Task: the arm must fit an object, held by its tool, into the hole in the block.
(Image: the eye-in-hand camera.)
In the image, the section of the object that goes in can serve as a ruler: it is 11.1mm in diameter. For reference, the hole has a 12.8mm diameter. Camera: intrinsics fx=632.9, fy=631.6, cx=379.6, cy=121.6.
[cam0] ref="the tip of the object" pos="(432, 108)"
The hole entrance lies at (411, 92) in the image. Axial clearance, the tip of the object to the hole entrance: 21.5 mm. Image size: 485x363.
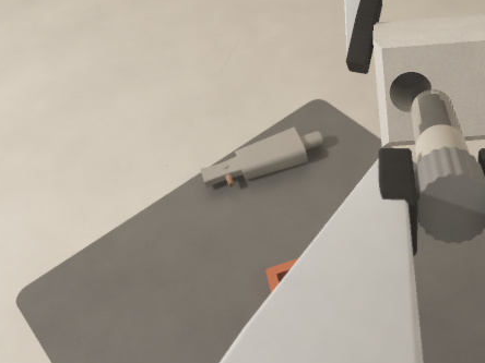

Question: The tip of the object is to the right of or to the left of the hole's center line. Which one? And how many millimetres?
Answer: right, 5 mm
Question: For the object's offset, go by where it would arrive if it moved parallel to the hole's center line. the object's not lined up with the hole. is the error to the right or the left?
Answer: to the right
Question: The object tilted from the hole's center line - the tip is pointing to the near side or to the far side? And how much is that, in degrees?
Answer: far side, 1°
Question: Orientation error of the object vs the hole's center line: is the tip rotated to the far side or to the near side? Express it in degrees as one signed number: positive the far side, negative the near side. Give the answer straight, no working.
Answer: 1
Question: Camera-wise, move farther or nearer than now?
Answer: Farther
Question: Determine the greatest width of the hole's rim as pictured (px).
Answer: 43 px
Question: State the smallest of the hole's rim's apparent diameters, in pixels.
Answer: 41 px
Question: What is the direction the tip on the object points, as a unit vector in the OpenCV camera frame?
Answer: [0.01, -0.33, 0.94]
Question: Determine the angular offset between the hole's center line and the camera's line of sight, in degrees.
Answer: 17°
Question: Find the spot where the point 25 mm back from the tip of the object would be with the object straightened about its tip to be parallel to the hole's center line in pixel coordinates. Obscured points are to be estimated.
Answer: (440, 143)
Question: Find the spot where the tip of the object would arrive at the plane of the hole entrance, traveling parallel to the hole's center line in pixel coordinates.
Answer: (426, 85)
